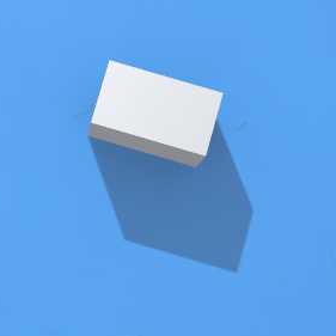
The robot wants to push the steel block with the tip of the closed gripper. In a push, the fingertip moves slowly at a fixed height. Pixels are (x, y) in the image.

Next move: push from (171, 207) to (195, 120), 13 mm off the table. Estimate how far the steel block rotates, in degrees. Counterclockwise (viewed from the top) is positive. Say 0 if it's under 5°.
28
